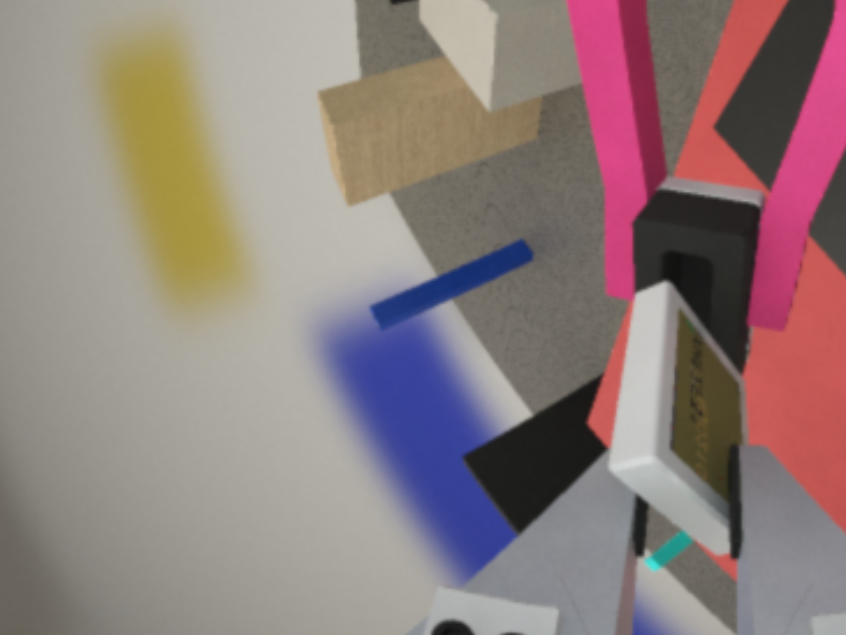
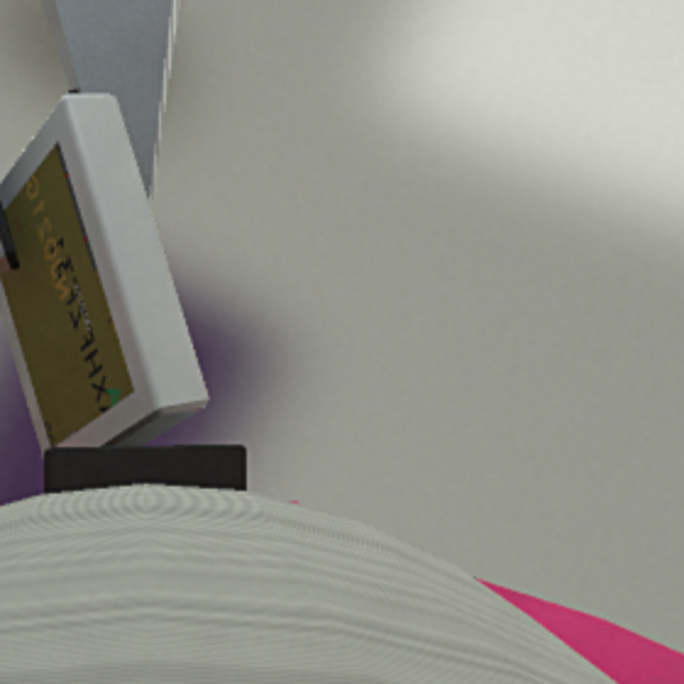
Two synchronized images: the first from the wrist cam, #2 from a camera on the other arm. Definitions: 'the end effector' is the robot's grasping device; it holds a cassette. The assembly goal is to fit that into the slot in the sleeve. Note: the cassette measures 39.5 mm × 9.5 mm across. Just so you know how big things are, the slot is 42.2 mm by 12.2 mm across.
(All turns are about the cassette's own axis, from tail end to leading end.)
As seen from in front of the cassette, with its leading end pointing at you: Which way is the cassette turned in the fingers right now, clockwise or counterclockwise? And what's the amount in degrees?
clockwise, 30 degrees
